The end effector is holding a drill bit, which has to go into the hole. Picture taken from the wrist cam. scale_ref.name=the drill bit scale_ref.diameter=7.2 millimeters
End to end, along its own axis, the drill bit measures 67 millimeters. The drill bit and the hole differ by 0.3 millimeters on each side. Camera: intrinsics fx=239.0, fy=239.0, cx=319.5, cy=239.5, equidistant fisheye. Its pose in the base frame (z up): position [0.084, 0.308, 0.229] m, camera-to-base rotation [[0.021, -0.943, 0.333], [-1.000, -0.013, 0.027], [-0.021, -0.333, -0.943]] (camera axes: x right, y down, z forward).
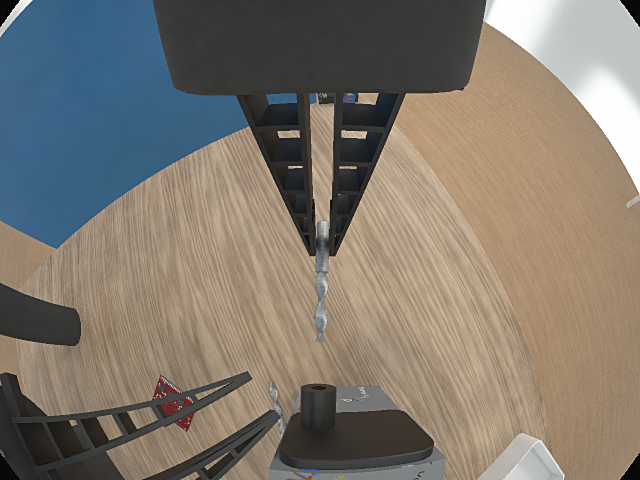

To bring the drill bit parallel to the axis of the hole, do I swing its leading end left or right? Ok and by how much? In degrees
0.2° right

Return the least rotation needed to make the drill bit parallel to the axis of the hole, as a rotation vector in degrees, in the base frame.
[0, 0, 0]

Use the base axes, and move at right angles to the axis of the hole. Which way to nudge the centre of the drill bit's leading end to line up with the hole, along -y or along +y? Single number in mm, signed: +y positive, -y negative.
0.2

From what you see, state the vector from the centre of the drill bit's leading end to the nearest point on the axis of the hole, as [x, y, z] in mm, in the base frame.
[0.0, 0.2, -0.1]

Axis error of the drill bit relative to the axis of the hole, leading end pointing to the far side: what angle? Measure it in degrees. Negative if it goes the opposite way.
0.0

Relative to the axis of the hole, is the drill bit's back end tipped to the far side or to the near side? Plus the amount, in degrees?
0.0°

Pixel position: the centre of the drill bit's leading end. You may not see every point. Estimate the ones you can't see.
(320, 341)

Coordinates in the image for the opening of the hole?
(318, 387)

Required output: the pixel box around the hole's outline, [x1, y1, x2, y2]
[311, 386, 326, 389]

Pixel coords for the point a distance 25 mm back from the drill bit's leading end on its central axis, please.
(321, 295)

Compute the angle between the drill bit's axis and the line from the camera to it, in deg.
85.0

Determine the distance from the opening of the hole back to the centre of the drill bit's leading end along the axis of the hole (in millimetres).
25.6

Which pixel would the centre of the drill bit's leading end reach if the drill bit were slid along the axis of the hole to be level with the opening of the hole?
(319, 388)

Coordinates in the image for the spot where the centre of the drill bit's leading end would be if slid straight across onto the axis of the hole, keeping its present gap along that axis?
(319, 341)
